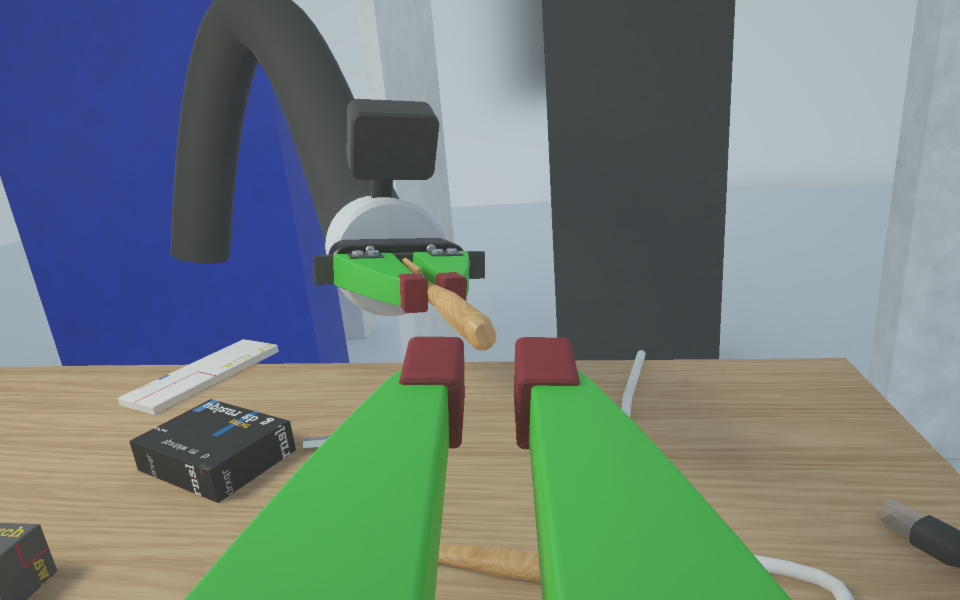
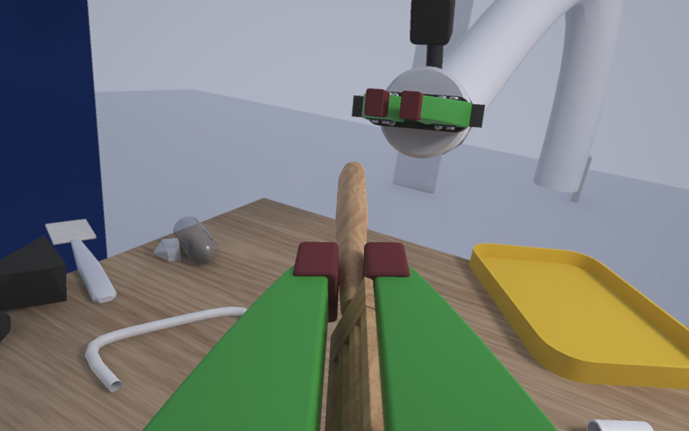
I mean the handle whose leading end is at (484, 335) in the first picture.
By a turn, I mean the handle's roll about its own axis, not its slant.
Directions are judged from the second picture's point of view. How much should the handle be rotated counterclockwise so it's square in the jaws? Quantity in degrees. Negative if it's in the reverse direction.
25
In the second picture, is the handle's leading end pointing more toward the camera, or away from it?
Away
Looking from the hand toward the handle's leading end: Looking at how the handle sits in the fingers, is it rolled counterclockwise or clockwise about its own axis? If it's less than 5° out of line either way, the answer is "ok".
Clockwise
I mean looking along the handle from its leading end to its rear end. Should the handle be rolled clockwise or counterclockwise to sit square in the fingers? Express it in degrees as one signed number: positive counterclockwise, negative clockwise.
-25
